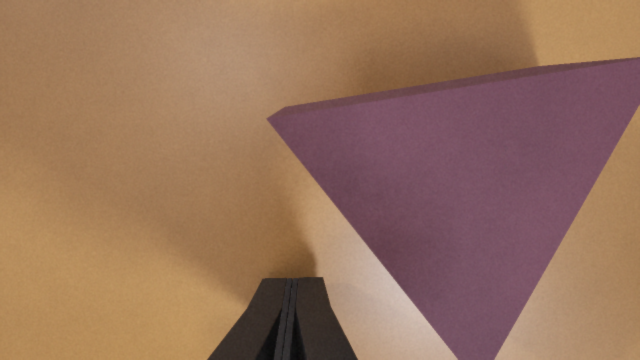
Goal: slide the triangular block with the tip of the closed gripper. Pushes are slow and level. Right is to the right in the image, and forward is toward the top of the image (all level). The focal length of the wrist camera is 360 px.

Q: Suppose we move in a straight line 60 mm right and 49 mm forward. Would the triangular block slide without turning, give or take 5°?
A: No.

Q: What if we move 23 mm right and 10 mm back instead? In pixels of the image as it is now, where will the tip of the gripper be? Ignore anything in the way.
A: (363, 334)

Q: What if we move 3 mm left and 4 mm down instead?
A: (287, 302)
